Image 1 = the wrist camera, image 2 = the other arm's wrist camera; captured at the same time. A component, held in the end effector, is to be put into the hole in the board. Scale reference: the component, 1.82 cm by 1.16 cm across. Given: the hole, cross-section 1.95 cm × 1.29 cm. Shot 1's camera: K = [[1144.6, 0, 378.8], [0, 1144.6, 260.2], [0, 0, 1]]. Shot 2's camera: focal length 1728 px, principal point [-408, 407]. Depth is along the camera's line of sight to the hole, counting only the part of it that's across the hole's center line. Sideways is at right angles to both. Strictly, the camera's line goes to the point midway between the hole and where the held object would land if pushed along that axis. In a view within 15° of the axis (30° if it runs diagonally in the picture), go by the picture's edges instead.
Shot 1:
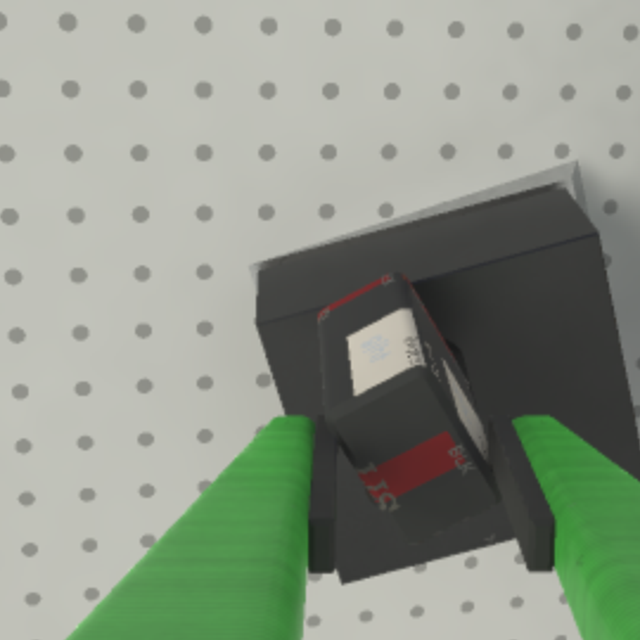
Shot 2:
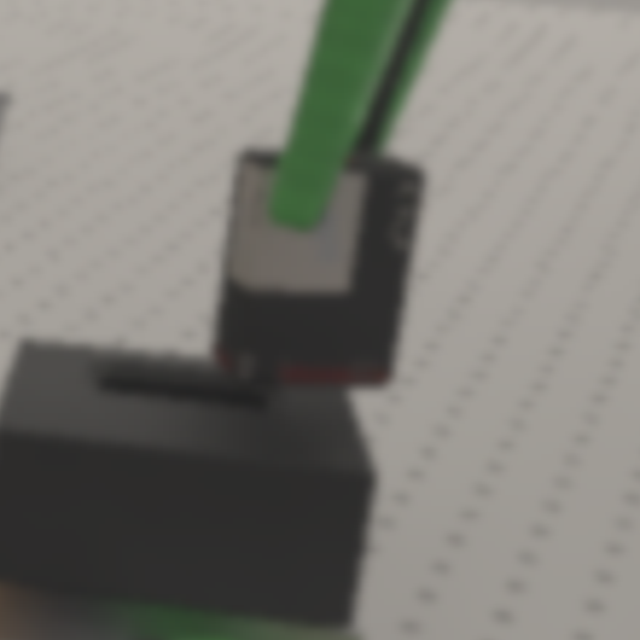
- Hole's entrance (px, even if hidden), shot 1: [413, 426]
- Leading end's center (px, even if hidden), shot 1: [393, 349]
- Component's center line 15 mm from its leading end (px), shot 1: [406, 410]
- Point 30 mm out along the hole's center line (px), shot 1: [445, 575]
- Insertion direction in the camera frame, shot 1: [-0.08, -0.36, 0.93]
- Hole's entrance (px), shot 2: [184, 383]
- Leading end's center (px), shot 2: [298, 375]
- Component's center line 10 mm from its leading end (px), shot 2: [310, 291]
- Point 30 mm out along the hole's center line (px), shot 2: [217, 132]
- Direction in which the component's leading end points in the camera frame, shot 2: [-0.03, 0.96, 0.29]
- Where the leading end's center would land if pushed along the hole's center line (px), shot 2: [294, 395]
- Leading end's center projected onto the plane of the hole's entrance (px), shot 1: [391, 339]

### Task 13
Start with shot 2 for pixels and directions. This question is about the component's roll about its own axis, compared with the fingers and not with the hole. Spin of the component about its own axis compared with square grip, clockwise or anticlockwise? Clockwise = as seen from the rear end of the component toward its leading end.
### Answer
Anticlockwise

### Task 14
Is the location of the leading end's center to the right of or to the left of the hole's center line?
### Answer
Right

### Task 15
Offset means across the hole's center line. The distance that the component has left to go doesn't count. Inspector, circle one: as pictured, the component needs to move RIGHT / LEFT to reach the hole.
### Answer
Left

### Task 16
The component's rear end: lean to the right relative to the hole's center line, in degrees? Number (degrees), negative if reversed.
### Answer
0

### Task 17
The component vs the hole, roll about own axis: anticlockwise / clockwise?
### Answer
Anticlockwise
